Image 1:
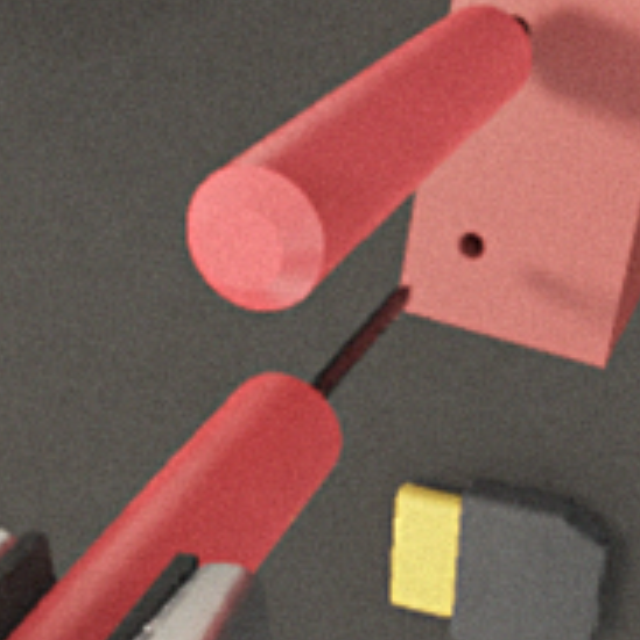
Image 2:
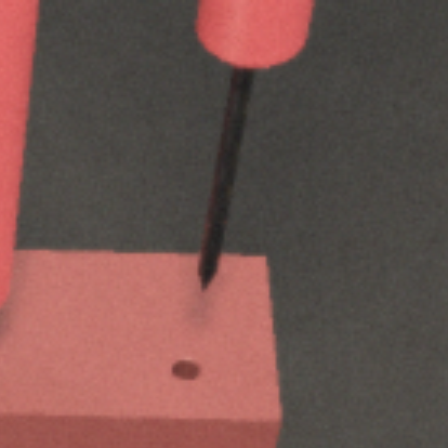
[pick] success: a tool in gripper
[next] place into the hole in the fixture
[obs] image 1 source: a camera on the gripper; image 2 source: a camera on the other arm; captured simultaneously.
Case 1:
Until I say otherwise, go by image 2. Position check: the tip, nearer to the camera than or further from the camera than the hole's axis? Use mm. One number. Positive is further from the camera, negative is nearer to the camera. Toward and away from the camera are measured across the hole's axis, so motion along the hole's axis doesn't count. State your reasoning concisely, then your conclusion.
Image 2: tip at [203, 290], hole at [186, 368]
Image 1: tip at [410, 285], hole at [471, 246]
Let g be the gap along the axis, d the offset away from image 2's camera, and s the offset to the right in image 2
s ≈ 0.3 mm
In image 2 it looks 7.4 mm out along the axis: 0.69 g + 0.72 d = 7.4
In image 1 it looks -2.0 mm across the axis (right is positive): 0.96 d + 0.29 s = -2.0
Solving: g = 13.0 mm, d = -2.2 mm
So: -2.2
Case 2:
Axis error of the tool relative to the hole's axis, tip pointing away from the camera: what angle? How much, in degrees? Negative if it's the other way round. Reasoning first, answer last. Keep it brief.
If it were straight, the tool would be seen about 46° from end-on
It's seen about 45° from end-on
Its back end leans 46 - 45 = 1° nearer to the camera, so its tip points further from the camera
So: 1
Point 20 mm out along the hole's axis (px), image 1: [408, 320]
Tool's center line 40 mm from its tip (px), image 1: [240, 482]
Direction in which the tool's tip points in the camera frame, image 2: [0.00, 0.56, 0.83]
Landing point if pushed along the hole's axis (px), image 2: [186, 384]
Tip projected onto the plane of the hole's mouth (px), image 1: [451, 240]
